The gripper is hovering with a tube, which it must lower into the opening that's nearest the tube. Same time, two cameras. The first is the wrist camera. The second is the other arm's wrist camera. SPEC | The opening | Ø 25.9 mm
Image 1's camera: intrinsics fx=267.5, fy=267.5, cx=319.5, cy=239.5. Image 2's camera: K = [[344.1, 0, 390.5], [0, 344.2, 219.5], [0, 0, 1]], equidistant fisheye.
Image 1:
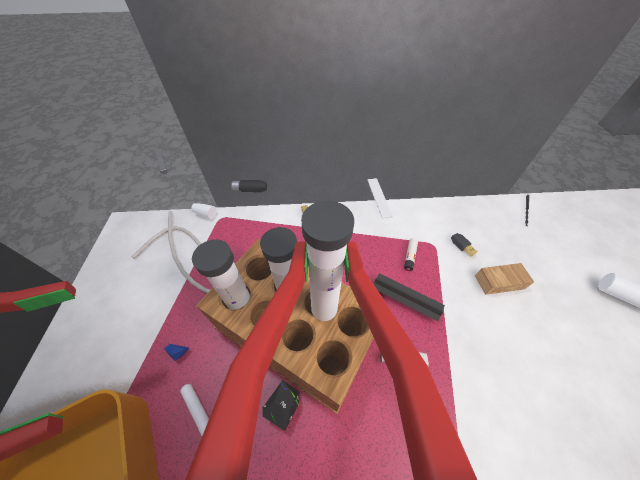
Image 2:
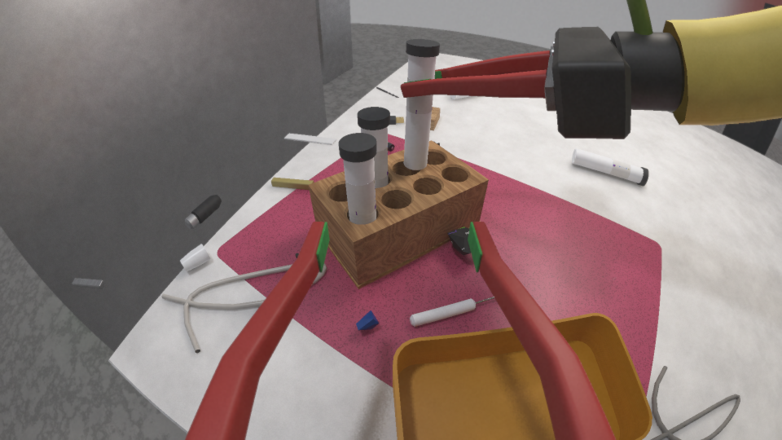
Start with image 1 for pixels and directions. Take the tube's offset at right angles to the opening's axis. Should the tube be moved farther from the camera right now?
Yes

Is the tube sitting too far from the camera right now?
No

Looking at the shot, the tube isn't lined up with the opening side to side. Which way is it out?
Right

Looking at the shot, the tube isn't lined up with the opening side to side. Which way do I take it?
Left

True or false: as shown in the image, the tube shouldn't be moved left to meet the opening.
False
